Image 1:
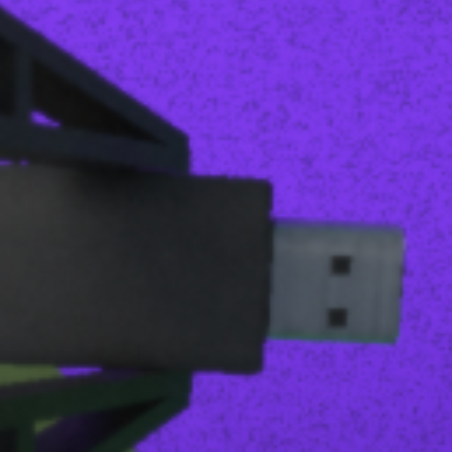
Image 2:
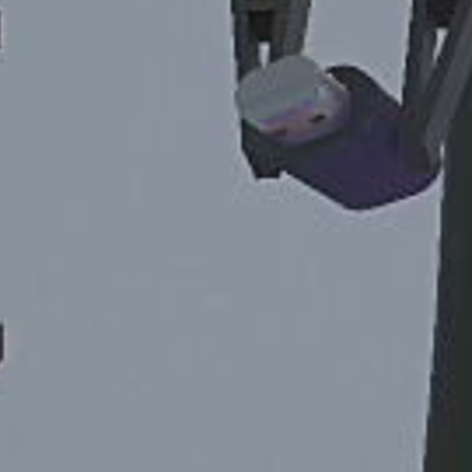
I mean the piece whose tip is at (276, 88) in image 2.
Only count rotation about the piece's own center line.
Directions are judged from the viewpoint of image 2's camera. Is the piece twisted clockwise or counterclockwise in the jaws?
counterclockwise
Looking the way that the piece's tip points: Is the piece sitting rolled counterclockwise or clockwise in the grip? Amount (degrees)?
clockwise, 16°
